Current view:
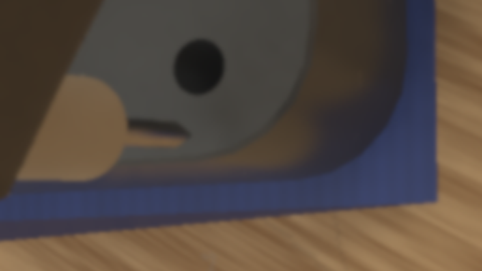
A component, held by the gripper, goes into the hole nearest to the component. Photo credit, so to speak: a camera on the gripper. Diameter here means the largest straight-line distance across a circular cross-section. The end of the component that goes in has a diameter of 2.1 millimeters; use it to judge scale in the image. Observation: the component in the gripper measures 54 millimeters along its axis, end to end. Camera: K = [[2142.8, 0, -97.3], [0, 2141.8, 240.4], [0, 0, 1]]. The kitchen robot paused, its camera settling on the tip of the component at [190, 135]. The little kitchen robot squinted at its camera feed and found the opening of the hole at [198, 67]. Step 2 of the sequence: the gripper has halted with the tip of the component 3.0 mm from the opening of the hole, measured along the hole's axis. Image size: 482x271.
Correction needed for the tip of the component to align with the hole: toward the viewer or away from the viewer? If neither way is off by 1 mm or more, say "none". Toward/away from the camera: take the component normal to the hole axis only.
Away
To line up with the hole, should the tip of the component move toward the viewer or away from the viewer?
Away
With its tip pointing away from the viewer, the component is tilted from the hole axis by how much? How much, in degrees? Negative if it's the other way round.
-1
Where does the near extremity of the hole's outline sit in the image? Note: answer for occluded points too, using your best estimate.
[224, 72]
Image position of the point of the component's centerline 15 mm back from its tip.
[91, 129]
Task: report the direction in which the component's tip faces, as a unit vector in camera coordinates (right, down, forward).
[0.57, -0.01, 0.82]
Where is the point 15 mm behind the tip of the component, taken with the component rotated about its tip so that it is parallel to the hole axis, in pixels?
[97, 115]
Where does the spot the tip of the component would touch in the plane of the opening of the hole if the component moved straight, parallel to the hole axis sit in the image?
[207, 139]
